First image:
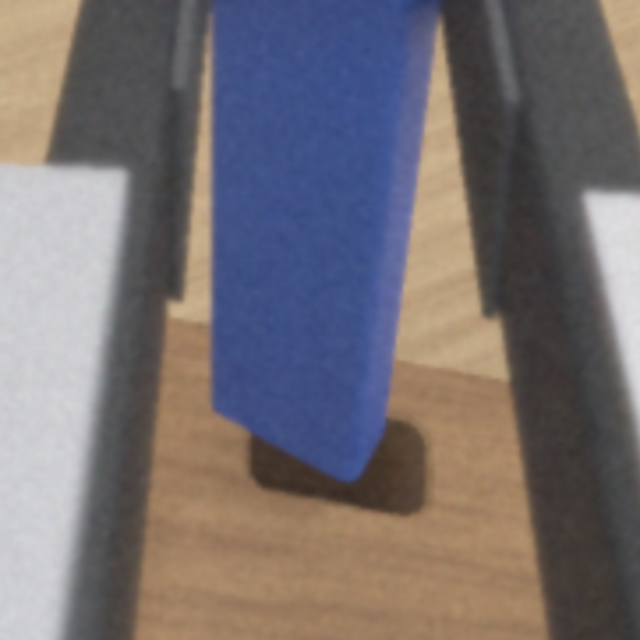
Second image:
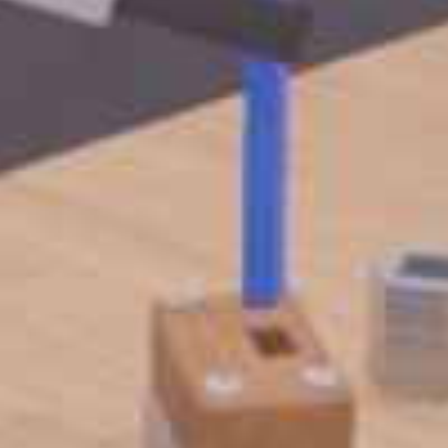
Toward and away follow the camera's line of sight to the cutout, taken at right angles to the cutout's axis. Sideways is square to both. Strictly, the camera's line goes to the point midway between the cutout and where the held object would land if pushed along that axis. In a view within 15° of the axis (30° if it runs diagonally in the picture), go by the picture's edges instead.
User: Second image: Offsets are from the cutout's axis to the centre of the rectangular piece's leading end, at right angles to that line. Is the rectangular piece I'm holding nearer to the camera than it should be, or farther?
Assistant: It's farther than it should be.

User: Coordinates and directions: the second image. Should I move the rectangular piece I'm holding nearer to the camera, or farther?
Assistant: I should move it nearer.

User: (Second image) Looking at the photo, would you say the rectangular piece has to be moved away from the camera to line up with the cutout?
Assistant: No

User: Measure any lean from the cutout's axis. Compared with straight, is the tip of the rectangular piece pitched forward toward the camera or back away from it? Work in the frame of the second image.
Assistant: The tip is pitched forward toward the camera.

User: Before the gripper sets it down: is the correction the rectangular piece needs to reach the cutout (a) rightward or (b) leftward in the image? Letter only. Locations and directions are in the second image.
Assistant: a
